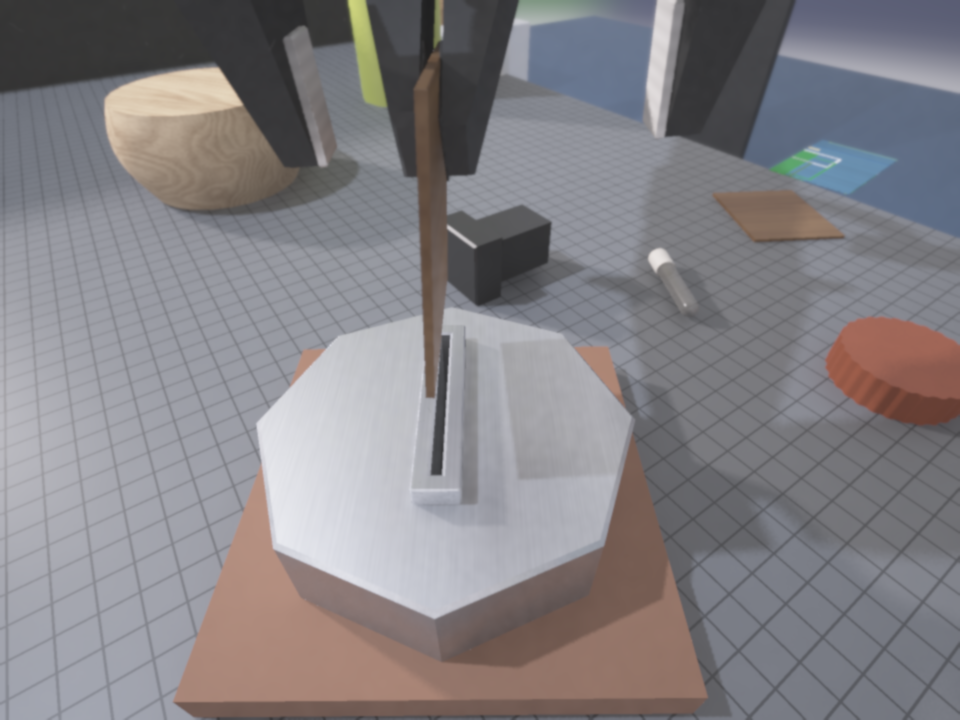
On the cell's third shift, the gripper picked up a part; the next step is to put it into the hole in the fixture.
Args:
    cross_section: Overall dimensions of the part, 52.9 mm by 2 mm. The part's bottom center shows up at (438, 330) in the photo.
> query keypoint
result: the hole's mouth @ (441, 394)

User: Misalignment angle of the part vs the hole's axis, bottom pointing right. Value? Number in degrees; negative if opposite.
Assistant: -3
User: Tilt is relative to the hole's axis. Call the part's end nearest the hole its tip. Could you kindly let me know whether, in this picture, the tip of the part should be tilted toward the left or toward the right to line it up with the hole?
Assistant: The tip should be tilted toward the right.
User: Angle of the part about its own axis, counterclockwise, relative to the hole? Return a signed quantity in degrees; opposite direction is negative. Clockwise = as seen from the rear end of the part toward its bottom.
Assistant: 0
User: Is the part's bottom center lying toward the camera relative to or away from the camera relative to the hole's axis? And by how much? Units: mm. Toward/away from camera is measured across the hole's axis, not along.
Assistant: away, 2.7 mm
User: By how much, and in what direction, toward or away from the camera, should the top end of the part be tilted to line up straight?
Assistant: 4° toward the camera
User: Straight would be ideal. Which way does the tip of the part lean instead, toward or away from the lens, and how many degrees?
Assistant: Toward the lens, 4°
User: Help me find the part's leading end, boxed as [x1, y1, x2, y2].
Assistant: [425, 279, 447, 398]
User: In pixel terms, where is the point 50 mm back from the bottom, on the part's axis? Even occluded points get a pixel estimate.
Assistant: (434, 123)
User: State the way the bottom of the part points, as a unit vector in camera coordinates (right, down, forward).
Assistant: [-0.04, 0.79, 0.61]
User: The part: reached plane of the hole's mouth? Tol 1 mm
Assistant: no
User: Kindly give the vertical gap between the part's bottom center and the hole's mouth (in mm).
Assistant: 21.1 mm
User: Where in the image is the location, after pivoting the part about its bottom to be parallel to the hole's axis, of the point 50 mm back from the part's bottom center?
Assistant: (422, 129)
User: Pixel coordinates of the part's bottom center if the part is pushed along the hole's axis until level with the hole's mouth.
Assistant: (442, 387)
